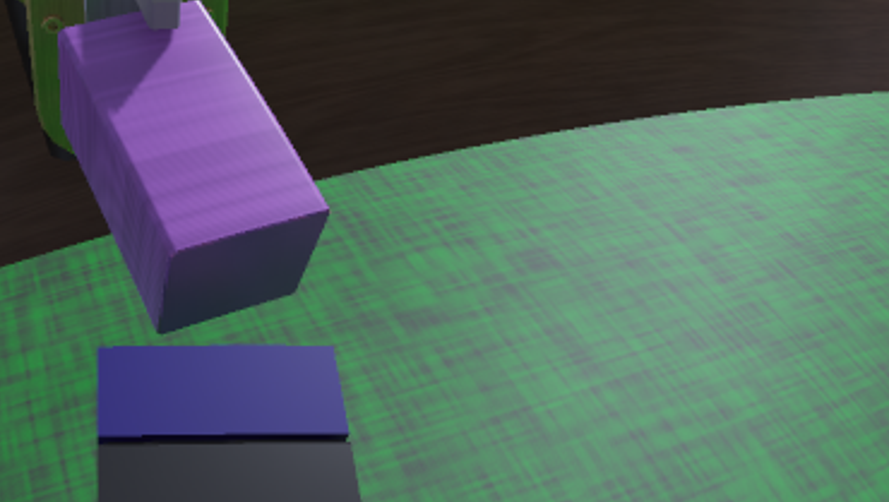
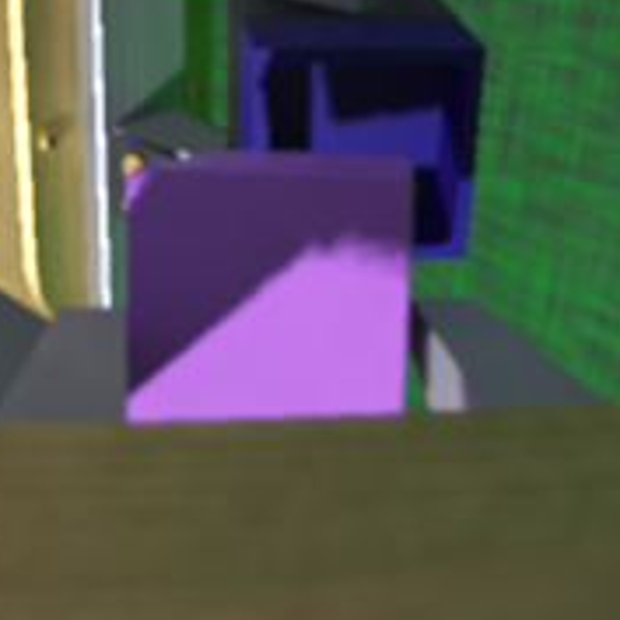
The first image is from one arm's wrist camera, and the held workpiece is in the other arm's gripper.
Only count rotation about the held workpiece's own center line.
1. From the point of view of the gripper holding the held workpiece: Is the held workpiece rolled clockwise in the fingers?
Yes
